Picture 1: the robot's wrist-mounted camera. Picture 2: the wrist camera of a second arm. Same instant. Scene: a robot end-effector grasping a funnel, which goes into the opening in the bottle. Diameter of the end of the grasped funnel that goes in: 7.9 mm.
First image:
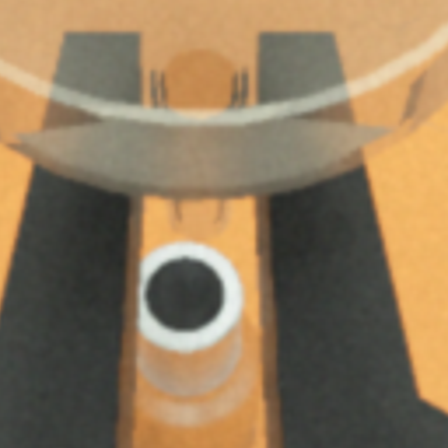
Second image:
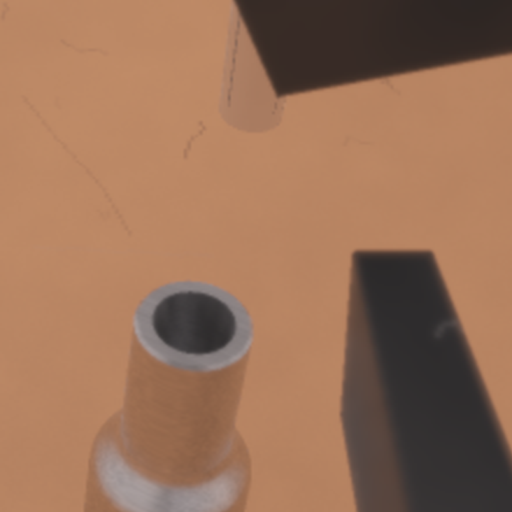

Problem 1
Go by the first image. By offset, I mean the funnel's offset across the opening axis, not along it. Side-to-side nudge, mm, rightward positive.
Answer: -1.7 mm
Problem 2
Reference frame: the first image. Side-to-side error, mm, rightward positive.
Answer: 1.7 mm
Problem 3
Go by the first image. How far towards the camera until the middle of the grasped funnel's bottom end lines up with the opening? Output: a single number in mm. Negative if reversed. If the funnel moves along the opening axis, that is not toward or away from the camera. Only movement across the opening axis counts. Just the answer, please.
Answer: -2.0
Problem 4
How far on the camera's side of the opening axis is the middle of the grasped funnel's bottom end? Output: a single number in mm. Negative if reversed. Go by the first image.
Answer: 2.0
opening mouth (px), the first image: [184, 294]
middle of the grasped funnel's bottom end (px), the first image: [199, 210]
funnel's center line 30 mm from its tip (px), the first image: [199, 60]
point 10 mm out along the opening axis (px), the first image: [183, 263]
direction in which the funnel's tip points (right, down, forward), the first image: [0.00, 0.53, 0.85]
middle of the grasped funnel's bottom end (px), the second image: [250, 111]
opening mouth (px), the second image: [194, 322]
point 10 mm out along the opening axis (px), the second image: [204, 259]
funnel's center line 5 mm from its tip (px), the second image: [257, 72]
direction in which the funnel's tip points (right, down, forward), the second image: [-0.10, 0.73, 0.67]
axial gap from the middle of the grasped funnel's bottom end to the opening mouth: 29.6 mm
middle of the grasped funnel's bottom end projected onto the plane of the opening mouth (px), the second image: [214, 314]
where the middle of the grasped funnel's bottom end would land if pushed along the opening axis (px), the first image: [200, 310]
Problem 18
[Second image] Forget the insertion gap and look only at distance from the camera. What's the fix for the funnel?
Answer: Move it toward the camera.
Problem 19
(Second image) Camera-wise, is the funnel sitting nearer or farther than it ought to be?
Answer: farther
